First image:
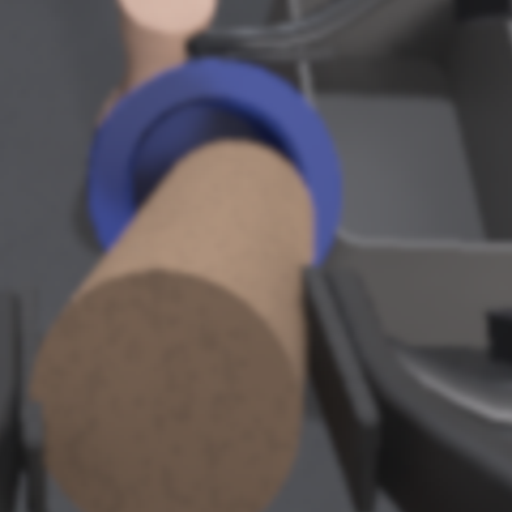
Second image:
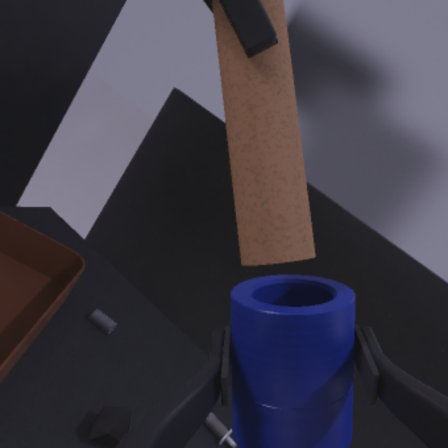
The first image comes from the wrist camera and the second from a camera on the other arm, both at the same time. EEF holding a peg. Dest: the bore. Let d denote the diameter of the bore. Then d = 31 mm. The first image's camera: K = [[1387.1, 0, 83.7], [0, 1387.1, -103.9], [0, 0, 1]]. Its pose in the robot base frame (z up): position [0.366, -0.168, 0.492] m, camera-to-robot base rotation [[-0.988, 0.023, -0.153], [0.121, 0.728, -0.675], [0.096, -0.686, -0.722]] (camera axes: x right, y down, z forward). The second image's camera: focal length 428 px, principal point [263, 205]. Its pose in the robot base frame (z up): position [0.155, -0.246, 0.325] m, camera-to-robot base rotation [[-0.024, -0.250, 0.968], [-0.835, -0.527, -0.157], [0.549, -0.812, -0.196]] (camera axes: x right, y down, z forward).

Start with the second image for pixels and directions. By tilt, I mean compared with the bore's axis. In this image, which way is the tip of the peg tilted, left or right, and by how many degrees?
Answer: Right, 7 degrees

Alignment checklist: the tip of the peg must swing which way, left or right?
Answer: left

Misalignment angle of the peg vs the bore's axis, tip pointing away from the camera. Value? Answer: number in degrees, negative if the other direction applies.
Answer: -10

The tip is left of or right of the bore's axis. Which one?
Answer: Left

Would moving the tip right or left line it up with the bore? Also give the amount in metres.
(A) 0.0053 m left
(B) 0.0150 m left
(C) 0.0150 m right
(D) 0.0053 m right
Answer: D

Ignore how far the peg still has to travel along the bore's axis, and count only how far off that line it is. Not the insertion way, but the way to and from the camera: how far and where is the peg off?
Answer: 2.1 mm too close to the camera

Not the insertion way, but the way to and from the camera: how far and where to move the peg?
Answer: 2.1 mm farther from the camera

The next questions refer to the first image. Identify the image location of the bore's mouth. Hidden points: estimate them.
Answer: [215, 187]

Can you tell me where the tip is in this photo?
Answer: [234, 221]

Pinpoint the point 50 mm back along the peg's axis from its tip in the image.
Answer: [209, 285]

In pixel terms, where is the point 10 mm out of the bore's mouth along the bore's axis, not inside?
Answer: [221, 189]

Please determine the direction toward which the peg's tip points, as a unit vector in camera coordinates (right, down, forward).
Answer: [0.18, 0.05, 0.98]

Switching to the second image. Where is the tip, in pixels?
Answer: [278, 260]

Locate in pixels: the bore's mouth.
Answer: [292, 291]

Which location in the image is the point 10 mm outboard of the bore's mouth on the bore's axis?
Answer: [292, 265]

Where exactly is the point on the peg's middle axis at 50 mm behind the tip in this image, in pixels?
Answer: [262, 129]

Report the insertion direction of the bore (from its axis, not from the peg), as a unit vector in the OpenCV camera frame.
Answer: [0.00, 0.99, 0.11]

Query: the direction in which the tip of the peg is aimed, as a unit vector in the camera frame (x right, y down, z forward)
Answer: [0.12, 0.99, -0.07]

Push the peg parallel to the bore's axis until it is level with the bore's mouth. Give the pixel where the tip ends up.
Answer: [278, 292]

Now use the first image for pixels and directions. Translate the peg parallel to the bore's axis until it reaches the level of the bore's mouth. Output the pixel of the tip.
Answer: [227, 217]
